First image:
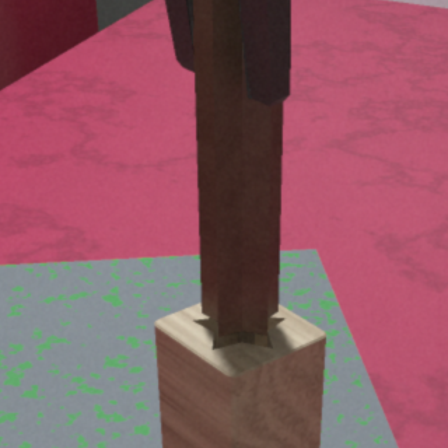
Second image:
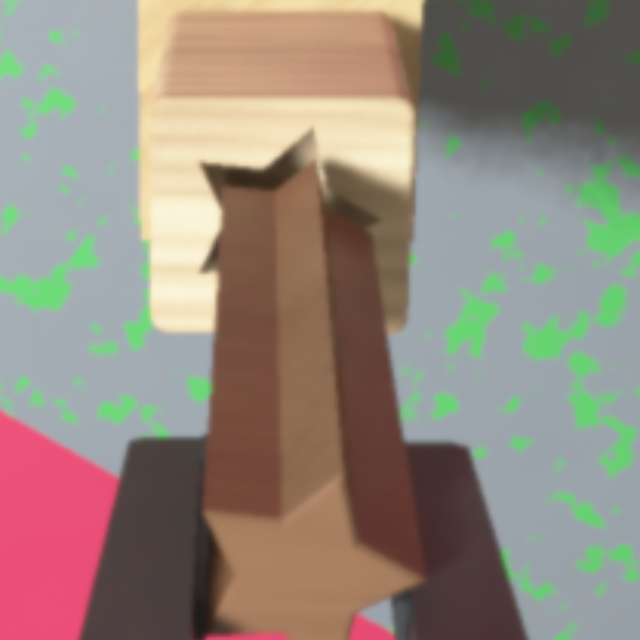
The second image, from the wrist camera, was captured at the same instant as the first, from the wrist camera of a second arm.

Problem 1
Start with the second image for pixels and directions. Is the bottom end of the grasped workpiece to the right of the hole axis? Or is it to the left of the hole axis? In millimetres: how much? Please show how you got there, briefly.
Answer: Leading end at (288, 231), hole at (280, 219)
Gap along the axis ≈ 2.4 mm
Pushed straight in, it lands at (288, 223)
Its miss has a component of 8.3 px right
Scale that way ≈ 9.53 px/mm
Offset = 8.3 / 9.53 = 0.9 mm
Final answer: 0.9 mm right

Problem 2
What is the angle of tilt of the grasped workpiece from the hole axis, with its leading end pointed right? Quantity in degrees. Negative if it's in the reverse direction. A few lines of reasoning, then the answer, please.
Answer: Leading end at (288, 231)
50 mm back along its center line: (296, 438)
If it were straight, that would be at (295, 438)
The difference has a component of 1.3 px right
At about 12.5 px/mm, that's 1.3 / 12.5 = 0.1 mm
Its rear end leans asin(0.1 / 50) = 0° that way
Final answer: 0
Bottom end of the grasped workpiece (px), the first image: (241, 320)
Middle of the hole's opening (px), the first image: (240, 327)
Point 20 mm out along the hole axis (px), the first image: (239, 240)
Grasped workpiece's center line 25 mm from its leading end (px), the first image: (240, 208)
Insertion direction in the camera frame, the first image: [-0.04, 0.78, 0.63]
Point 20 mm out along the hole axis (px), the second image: (281, 287)
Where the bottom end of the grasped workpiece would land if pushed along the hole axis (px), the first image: (241, 330)
